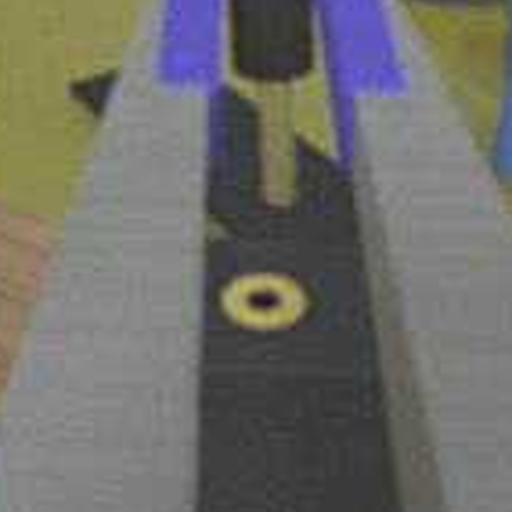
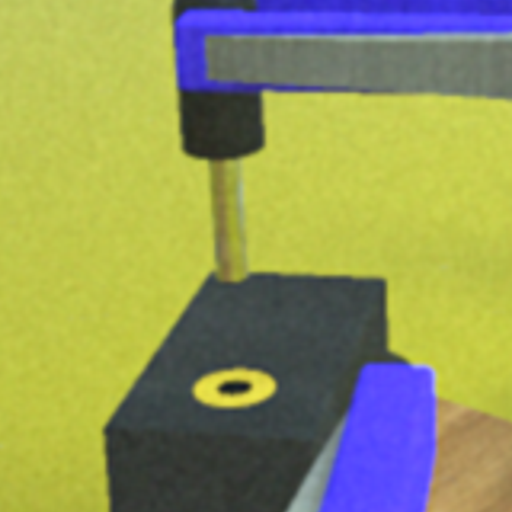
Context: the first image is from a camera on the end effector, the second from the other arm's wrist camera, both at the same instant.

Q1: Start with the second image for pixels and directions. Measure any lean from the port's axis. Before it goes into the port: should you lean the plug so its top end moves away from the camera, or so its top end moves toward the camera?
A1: away
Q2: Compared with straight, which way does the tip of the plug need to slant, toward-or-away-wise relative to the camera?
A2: Toward the camera
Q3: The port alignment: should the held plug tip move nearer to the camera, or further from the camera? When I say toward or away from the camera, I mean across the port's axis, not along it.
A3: Nearer
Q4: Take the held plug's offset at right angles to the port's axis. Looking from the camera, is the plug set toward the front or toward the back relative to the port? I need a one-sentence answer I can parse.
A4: It is set toward the back.
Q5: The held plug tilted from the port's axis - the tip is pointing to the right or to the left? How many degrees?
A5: 1° right
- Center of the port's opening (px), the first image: (263, 300)
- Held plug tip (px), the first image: (280, 200)
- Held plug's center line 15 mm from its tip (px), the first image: (274, 86)
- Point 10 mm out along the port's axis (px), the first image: (262, 228)
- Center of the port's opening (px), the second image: (234, 388)
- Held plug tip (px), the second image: (232, 279)
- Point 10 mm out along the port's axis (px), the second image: (230, 314)
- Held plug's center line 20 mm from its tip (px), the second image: (222, 129)
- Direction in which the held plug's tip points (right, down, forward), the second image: [0.02, 0.94, 0.34]
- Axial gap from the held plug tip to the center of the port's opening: 13.8 mm
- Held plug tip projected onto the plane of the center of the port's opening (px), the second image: (238, 380)
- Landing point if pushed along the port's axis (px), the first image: (281, 300)
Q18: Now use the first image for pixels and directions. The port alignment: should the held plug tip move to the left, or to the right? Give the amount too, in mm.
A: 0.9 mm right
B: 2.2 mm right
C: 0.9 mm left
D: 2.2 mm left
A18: D
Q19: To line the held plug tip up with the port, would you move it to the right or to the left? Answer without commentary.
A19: Left
